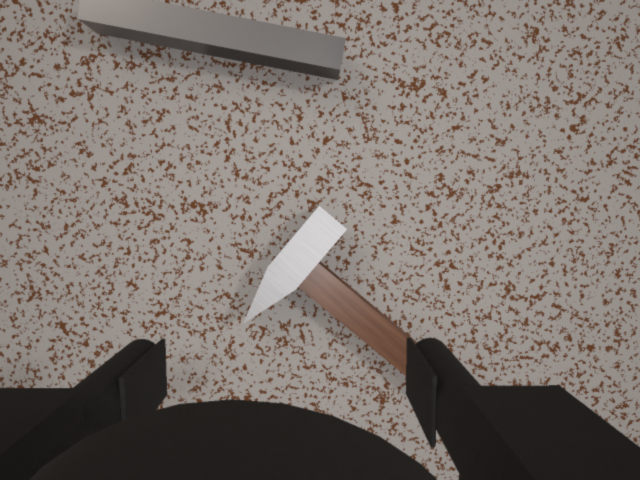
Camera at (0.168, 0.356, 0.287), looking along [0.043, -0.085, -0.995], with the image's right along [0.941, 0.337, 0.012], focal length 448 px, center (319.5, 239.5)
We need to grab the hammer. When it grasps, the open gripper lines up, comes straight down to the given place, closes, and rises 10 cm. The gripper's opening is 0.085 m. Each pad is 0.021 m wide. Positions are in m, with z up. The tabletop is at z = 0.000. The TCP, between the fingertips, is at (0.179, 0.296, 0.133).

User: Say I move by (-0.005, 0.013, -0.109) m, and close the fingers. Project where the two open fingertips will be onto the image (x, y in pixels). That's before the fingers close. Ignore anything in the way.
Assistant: (225, 274) and (368, 273)

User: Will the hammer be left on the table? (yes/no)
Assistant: yes
